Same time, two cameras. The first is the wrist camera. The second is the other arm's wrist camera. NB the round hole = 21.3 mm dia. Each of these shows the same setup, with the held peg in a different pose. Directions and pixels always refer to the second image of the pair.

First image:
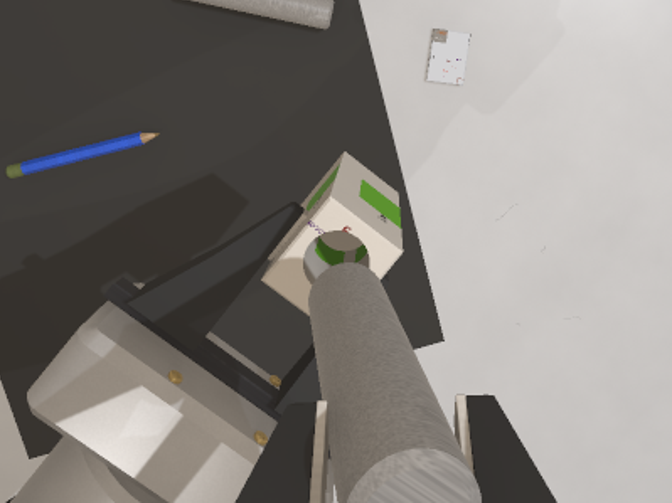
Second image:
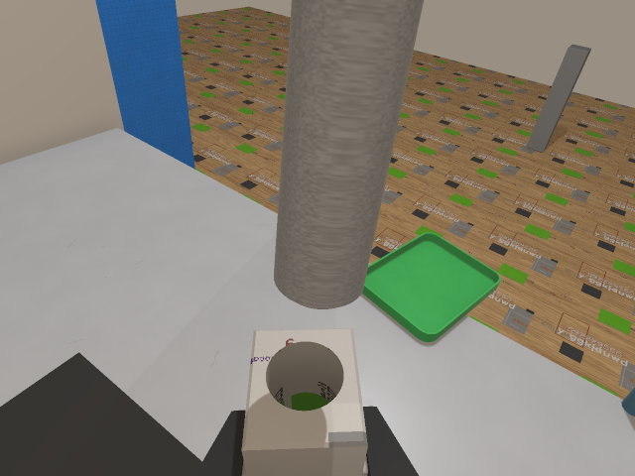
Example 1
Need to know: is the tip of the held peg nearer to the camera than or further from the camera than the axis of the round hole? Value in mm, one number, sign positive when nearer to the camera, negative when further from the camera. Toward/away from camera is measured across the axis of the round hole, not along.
-3.5
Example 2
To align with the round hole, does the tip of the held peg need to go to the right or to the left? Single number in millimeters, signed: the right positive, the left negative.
-3.3
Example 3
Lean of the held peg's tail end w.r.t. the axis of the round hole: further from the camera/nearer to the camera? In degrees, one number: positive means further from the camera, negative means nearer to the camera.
7.4

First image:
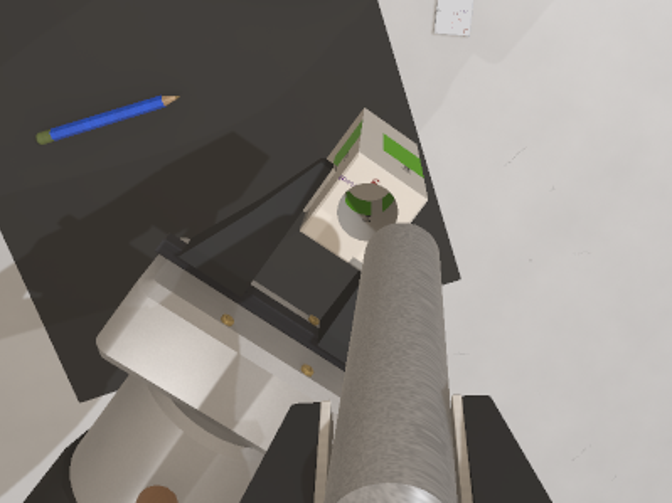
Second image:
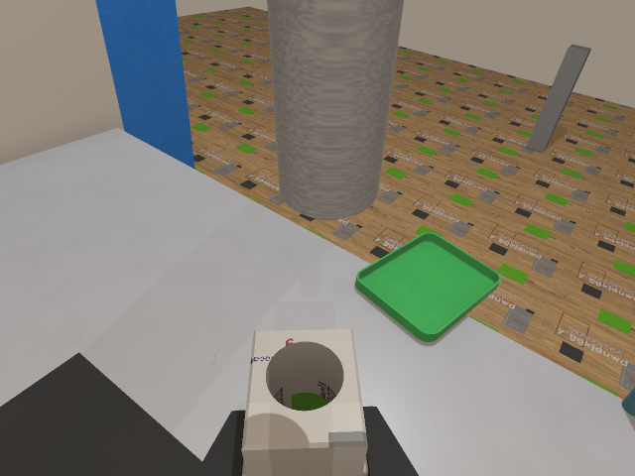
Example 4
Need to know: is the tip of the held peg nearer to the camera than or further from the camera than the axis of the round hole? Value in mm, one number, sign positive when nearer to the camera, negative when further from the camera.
-10.6
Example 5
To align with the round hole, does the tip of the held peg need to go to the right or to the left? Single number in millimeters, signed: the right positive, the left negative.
-5.1
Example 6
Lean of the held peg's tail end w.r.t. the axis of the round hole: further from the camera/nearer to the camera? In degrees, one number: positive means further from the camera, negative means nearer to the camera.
-4.1

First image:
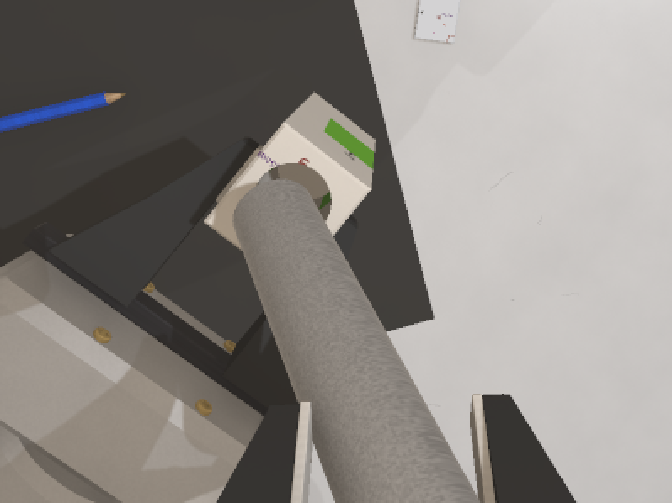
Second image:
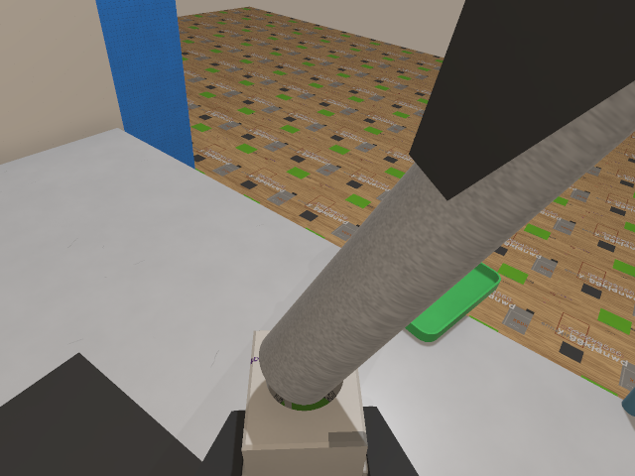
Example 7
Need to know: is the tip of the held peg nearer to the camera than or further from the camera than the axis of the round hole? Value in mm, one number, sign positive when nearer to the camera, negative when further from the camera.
2.9
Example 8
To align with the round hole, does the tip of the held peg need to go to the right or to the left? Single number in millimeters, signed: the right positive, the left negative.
3.3
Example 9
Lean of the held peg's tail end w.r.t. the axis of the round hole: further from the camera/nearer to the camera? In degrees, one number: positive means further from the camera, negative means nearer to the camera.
-2.4

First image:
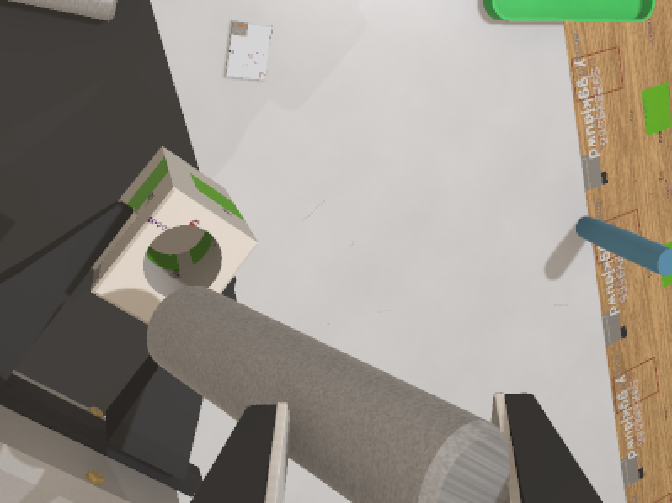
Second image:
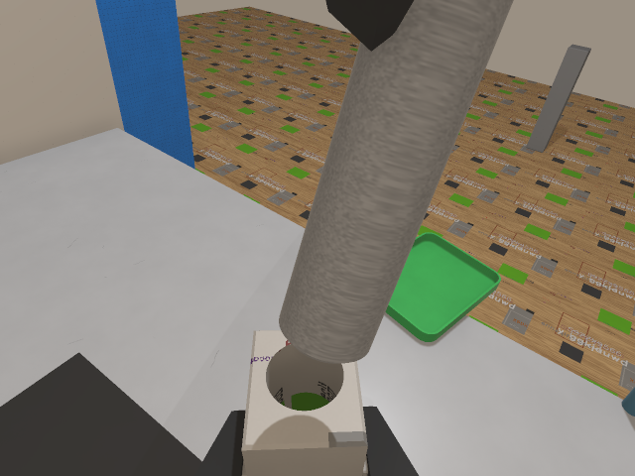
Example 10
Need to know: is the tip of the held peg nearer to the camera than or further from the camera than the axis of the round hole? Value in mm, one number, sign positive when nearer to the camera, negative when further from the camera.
7.5
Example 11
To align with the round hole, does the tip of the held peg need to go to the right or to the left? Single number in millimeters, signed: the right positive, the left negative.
-4.3
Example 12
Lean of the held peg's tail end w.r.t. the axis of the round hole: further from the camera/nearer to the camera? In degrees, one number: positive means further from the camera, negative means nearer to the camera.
15.6

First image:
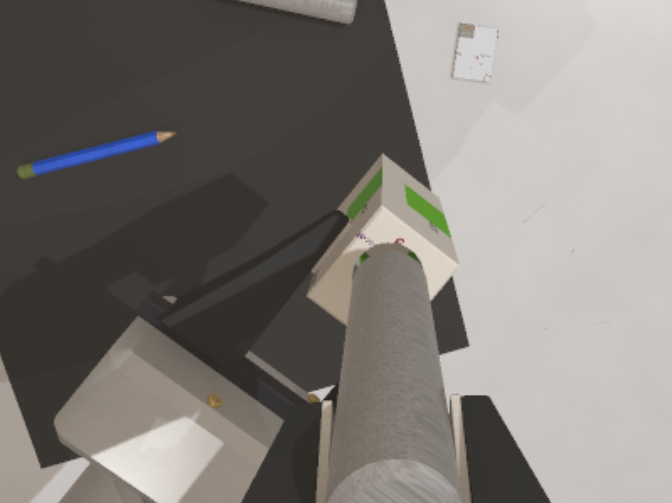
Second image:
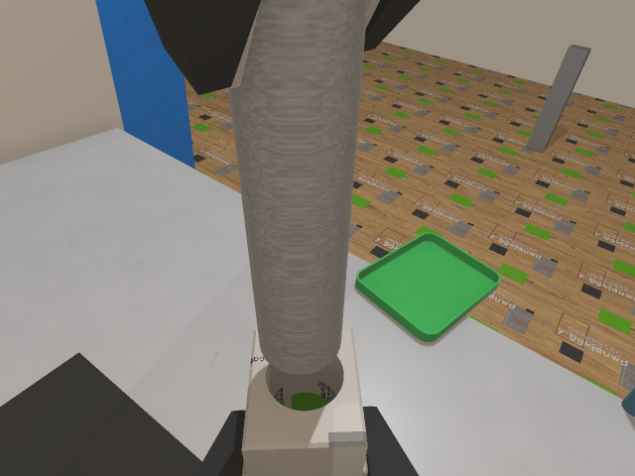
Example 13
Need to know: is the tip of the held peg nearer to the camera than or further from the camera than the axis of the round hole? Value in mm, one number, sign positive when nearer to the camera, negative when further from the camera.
-1.8
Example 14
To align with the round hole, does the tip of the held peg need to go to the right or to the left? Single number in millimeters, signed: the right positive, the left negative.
1.0
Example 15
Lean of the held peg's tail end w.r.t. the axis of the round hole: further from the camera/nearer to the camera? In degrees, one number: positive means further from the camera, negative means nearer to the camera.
0.0

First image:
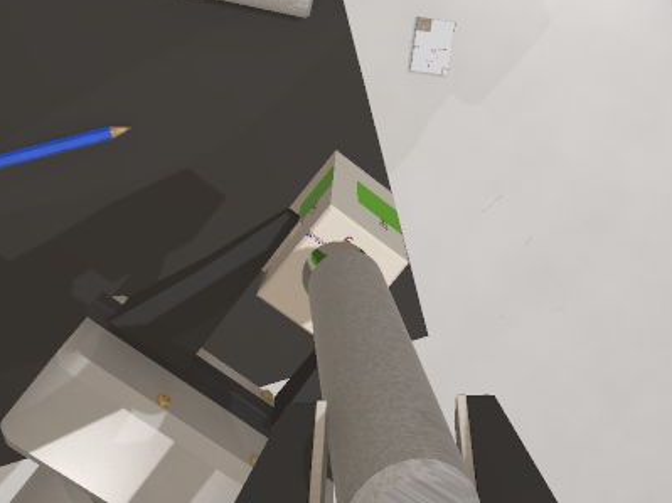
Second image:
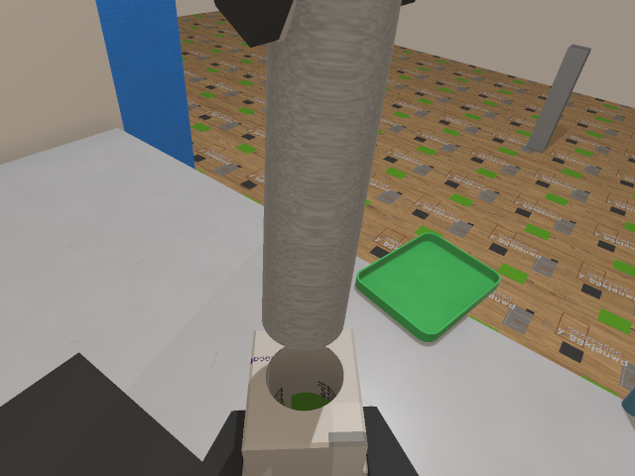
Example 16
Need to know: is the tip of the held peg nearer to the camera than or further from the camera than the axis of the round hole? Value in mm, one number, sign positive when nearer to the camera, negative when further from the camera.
-4.3
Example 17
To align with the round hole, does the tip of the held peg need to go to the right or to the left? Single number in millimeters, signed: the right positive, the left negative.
0.4
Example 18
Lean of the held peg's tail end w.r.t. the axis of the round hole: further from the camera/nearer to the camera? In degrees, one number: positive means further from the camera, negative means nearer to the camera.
4.2
